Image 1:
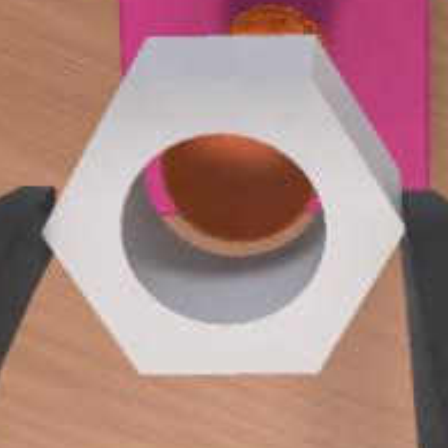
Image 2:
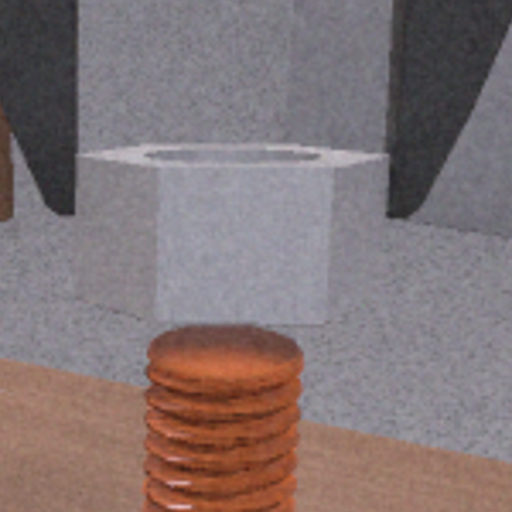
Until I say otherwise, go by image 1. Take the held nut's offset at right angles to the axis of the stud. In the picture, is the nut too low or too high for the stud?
It's too high in the picture.

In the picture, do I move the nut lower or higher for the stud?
Move it lower in the picture.

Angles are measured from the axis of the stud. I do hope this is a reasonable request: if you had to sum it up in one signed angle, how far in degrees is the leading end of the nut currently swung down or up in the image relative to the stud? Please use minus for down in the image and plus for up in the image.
+6°

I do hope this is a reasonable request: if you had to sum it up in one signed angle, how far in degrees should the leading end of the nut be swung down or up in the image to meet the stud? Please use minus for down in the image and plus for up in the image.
-6°

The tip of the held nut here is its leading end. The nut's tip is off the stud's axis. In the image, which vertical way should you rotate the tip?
Down
